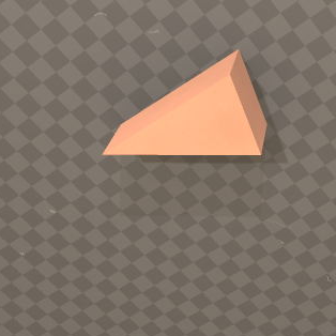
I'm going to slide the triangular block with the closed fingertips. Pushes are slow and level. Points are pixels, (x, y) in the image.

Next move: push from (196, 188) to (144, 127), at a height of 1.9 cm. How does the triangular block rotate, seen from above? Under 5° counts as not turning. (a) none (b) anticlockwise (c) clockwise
c
